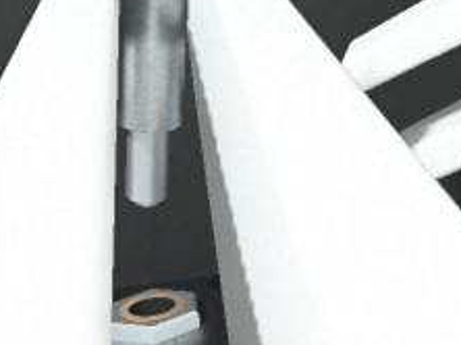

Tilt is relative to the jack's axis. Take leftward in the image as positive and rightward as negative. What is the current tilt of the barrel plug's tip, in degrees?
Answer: 8.3°
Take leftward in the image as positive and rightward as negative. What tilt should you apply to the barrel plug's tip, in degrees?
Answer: -8.3°
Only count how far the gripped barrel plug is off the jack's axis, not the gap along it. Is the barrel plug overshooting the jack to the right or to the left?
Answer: right
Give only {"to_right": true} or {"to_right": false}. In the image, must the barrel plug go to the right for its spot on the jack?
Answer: {"to_right": false}
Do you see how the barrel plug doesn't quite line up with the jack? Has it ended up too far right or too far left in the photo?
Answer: It's ended up too far right.
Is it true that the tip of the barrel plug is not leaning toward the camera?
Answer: Yes
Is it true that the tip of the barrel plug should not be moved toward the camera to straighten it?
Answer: No
